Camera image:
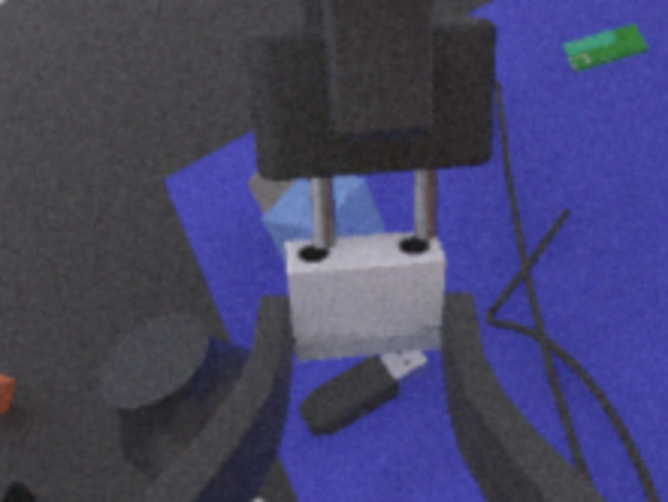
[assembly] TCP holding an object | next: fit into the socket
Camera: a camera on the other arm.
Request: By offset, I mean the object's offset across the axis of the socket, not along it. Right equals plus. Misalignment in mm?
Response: 2 mm

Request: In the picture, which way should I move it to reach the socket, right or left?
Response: left

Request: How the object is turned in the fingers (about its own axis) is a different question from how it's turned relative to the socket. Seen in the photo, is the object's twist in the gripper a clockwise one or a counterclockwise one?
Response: It's a clockwise twist.

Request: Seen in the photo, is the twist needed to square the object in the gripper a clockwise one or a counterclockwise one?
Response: It's a counterclockwise twist.

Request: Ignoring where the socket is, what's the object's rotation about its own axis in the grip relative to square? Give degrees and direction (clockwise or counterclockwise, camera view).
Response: 7° clockwise

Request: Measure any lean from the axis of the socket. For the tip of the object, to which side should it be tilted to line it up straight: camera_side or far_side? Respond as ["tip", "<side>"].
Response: ["tip", "far_side"]

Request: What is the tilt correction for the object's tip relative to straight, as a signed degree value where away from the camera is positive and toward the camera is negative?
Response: +13°
